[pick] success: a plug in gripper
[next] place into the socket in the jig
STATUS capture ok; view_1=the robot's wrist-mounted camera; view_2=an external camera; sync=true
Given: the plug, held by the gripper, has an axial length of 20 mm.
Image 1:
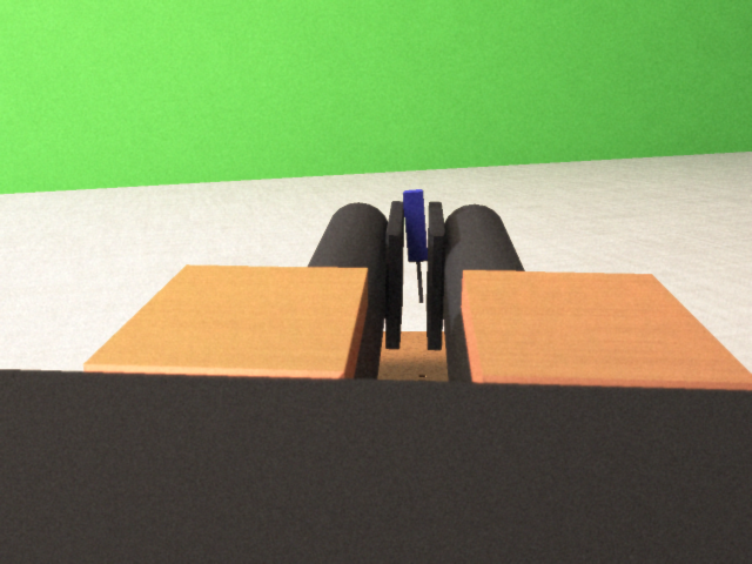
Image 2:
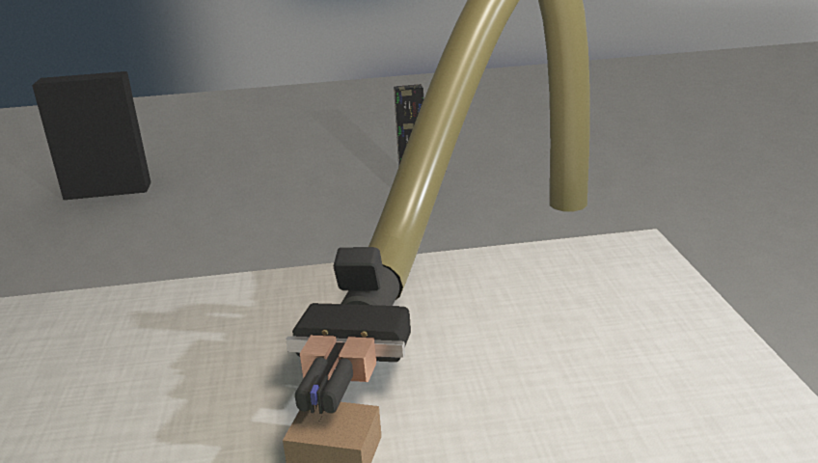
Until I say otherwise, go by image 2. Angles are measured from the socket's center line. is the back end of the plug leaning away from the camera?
no
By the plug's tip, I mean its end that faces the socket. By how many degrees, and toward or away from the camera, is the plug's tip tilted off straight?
8 degrees, away from the camera.
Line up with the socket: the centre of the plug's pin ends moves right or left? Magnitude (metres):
0.0016 m right
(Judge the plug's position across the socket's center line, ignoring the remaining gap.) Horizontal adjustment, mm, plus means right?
1.6 mm
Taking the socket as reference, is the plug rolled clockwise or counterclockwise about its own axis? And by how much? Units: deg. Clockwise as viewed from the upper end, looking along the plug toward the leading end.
2° counterclockwise
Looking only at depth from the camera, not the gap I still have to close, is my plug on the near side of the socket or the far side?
It's on the near side.
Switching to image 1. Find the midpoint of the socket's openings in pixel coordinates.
(422, 381)
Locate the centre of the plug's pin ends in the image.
(421, 300)
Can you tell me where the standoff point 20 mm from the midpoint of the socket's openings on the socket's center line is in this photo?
(421, 273)
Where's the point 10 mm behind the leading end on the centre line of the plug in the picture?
(417, 245)
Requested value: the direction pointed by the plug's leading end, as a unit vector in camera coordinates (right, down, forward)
[0.08, 0.99, 0.15]
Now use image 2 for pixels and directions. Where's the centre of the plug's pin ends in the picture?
(316, 407)
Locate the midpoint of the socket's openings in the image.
(320, 418)
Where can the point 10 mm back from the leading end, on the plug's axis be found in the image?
(315, 398)
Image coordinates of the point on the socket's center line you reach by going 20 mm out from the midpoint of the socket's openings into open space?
(317, 397)
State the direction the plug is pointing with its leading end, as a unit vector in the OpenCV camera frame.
[0.01, 0.84, 0.55]
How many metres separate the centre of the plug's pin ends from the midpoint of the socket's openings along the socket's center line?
0.0139 m
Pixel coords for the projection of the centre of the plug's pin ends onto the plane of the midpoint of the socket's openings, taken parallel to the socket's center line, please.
(318, 422)
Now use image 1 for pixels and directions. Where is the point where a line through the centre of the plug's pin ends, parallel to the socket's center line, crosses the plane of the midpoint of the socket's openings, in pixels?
(421, 371)
